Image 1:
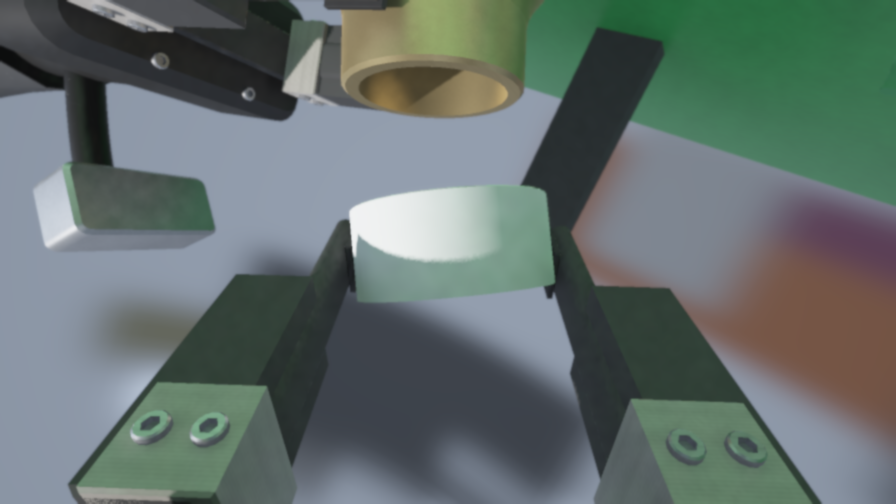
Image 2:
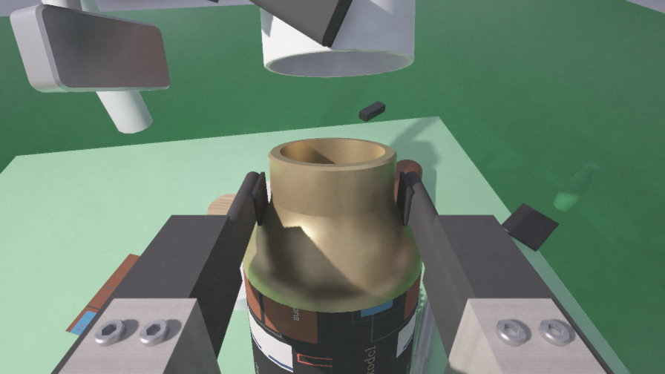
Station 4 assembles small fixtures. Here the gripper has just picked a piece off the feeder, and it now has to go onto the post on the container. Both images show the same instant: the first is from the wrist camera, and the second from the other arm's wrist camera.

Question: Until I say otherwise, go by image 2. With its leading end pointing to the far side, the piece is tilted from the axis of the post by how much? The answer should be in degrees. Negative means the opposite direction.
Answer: -9
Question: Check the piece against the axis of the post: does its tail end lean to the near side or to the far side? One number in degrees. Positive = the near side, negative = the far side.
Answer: -9
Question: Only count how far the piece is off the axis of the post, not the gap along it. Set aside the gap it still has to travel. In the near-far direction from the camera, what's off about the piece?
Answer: It's too far from the camera.
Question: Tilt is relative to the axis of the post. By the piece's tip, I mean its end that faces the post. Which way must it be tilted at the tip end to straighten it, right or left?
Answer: left
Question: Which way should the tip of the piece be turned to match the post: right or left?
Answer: Left
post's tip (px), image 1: (433, 95)
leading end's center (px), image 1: (447, 205)
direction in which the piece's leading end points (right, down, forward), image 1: [-0.09, -0.99, 0.04]
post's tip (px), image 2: (332, 149)
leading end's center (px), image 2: (338, 66)
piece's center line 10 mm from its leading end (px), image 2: (338, 37)
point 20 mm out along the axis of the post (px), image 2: (332, 96)
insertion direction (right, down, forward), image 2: [0.00, 0.94, 0.35]
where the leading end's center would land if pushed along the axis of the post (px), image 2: (338, 147)
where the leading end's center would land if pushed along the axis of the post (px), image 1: (451, 96)
